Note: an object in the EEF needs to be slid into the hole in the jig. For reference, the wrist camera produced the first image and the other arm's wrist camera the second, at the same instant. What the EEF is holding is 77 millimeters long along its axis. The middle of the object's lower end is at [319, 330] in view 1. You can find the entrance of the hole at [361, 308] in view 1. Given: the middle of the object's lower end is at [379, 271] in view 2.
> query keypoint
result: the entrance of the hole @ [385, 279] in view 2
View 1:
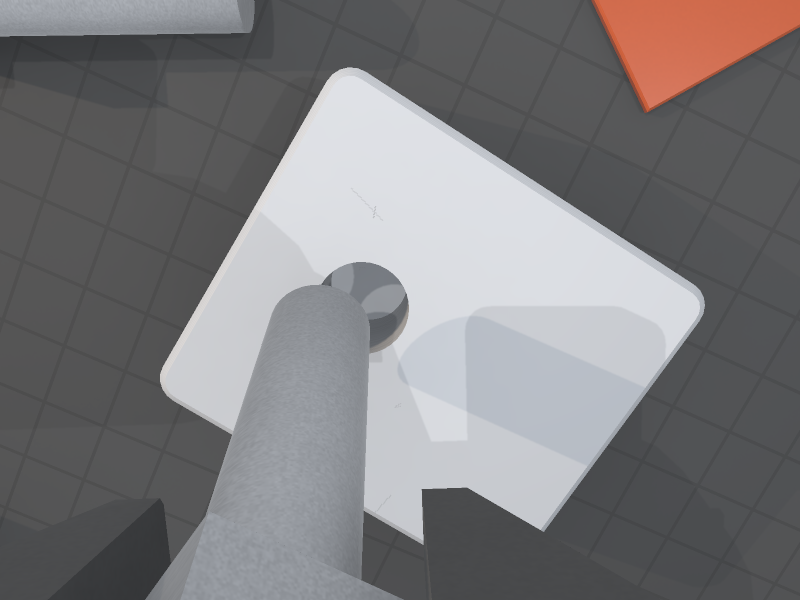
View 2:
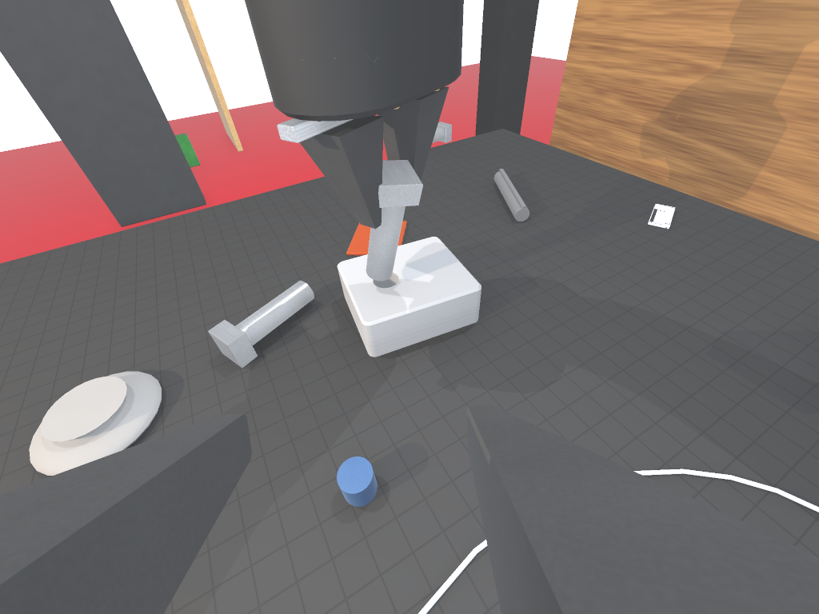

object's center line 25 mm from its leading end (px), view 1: [305, 409]

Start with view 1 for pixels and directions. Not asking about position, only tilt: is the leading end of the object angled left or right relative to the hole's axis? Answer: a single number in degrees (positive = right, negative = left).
-1

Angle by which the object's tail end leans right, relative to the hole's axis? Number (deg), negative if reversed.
1
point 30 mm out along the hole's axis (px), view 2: [381, 245]

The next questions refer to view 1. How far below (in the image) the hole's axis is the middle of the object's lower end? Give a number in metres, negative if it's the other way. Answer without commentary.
0.0014

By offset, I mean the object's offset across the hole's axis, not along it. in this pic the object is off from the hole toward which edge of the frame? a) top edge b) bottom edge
b
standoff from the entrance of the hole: 0.0130 m
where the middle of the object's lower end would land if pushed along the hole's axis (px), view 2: [381, 285]
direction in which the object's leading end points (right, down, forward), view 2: [-0.17, 0.62, 0.76]
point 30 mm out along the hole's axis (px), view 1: [351, 346]
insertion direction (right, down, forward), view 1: [0.01, -0.20, 0.98]
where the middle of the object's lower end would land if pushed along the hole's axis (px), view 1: [327, 315]
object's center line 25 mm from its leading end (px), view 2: [383, 244]
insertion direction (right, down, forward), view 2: [0.06, 0.73, 0.68]

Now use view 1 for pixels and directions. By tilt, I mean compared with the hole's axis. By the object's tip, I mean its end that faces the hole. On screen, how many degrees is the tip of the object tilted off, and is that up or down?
15°, up

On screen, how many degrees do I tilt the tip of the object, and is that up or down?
15°, down

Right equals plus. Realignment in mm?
7.1 mm

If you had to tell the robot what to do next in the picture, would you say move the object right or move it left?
I'd say move it right.

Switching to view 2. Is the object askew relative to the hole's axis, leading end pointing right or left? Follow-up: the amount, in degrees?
12° left

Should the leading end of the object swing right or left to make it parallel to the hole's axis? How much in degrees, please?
12° right

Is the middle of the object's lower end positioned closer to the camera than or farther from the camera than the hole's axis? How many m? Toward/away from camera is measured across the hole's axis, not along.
0.0061 m closer

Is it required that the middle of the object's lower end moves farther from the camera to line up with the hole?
yes
